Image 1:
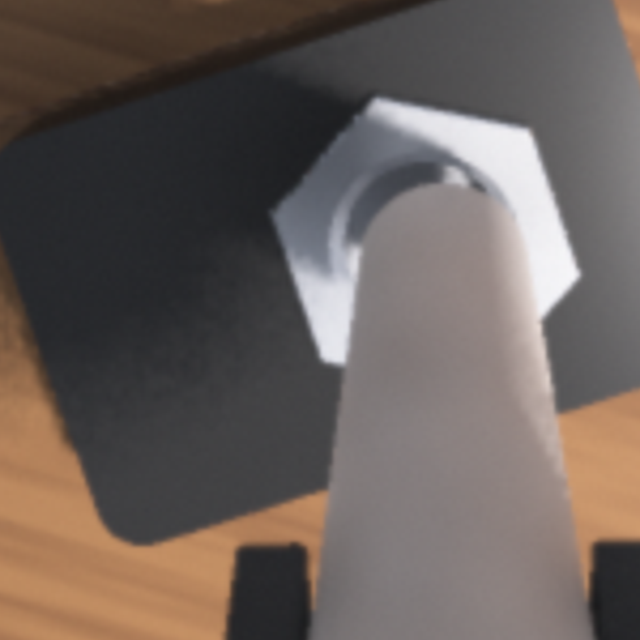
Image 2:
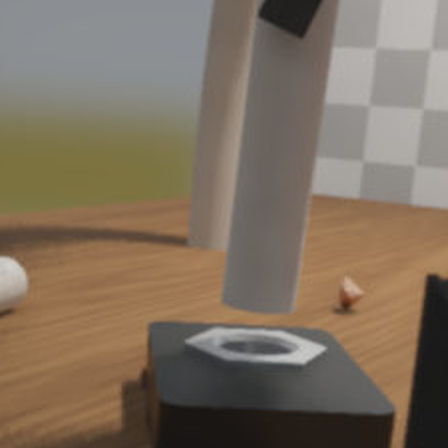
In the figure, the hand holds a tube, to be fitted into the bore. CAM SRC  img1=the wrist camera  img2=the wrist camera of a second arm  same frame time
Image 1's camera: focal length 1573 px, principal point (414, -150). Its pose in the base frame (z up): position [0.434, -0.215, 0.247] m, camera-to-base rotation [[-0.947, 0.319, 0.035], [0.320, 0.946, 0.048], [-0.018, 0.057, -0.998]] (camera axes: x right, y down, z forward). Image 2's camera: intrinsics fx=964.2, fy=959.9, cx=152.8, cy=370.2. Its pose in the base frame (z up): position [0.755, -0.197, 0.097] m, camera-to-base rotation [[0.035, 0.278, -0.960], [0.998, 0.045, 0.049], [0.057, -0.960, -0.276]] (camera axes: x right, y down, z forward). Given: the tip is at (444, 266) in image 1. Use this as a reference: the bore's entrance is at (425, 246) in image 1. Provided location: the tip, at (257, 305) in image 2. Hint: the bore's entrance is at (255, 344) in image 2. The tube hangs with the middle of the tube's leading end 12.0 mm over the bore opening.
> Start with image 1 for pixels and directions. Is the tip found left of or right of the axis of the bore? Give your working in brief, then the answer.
Tip at (444, 266), bore at (425, 246)
Gap along the axis ≈ 12.0 mm
Pushed straight in, it lands at (444, 239)
Its miss has a component of 18.9 px right
Scale that way ≈ 6.89 px/mm
Offset = 18.9 / 6.89 = 2.7 mm
Answer: right
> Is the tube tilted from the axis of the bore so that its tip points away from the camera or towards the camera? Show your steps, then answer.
Tip at (444, 266)
50 mm back along its center line: (447, 437)
If it were straight, that would be at (444, 417)
The difference has a component of 20.1 px away from the camera
At about 9.24 px/mm, that's 20.1 / 9.24 = 2.2 mm
Its back end leans asin(2.2 / 50) = 3° that way, so its tip points towards the camera
Answer: towards
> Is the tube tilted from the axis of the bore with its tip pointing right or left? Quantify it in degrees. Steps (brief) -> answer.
Tip at (444, 266)
50 mm back along its center line: (447, 437)
If it were straight, that would be at (444, 417)
The difference has a component of 3.0 px right
At about 9.46 px/mm, that's 3.0 / 9.46 = 0.3 mm
Its back end leans asin(0.3 / 50) = 0° that way
Answer: 0°
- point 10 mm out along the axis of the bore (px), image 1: (424, 268)
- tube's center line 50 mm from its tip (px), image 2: (279, 145)
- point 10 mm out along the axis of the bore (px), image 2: (258, 313)
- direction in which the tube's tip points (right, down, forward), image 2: [-0.10, 0.95, 0.28]
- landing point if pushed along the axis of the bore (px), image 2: (254, 341)
